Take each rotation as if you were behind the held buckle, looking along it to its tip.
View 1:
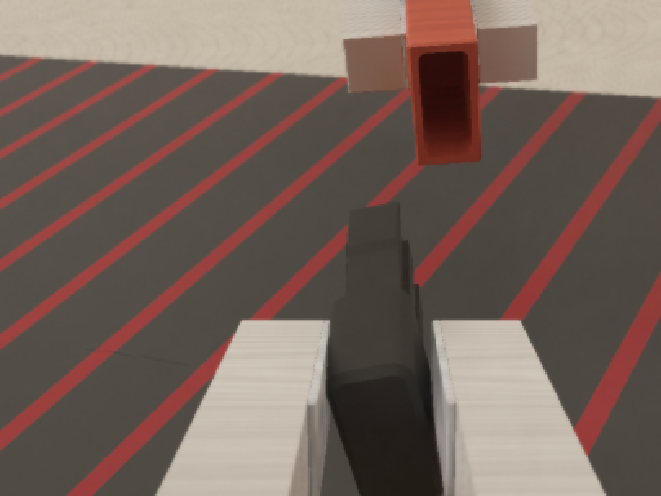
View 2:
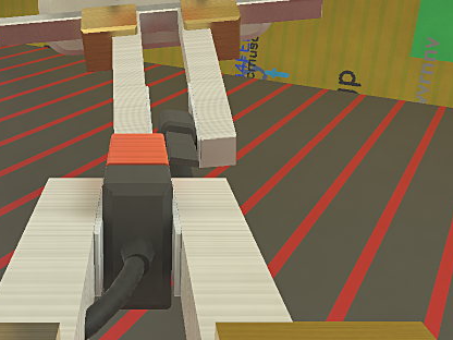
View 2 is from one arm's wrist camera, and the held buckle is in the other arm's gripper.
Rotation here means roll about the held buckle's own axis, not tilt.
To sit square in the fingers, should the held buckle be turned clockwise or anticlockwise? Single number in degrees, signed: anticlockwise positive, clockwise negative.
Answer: -13
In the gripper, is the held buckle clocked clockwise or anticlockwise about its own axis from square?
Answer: Anticlockwise
